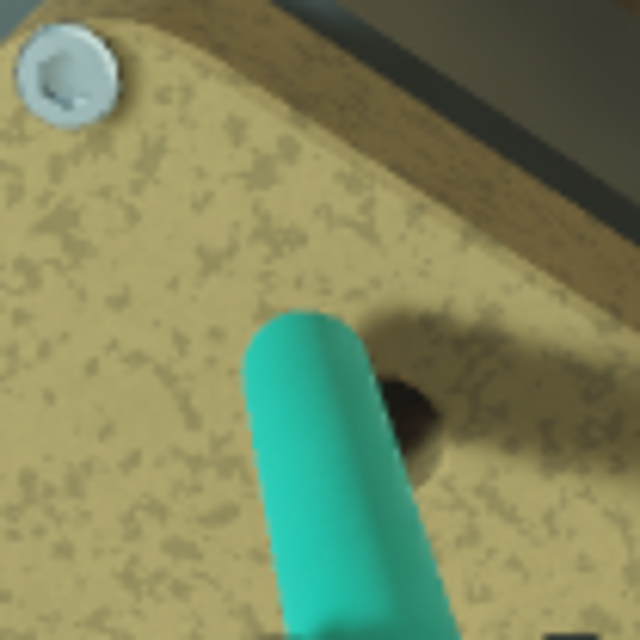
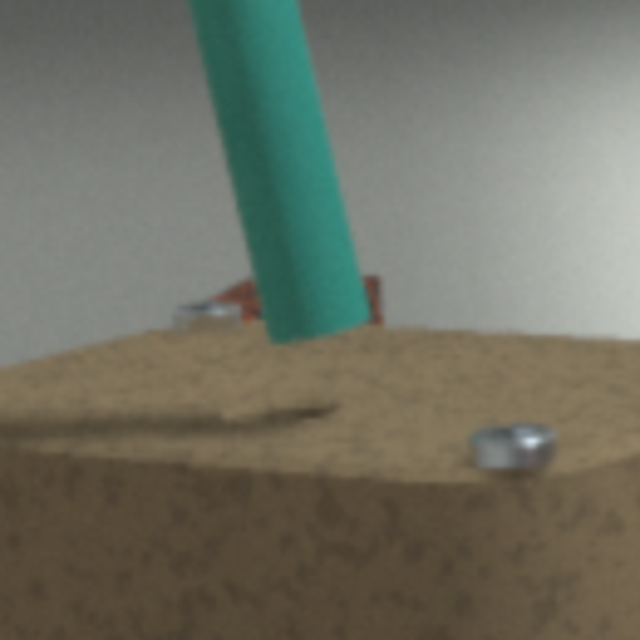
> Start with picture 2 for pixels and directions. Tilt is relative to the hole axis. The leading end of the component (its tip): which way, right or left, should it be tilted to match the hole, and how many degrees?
Left, 10°
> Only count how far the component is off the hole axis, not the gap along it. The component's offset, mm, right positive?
3.3 mm
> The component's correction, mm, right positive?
-3.3 mm
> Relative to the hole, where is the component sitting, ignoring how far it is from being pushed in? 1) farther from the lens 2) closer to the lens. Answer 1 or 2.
2
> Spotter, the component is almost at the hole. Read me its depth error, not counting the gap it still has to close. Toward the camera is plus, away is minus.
+7.2 mm
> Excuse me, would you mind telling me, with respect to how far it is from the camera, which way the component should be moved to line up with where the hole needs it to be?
Farther from the camera
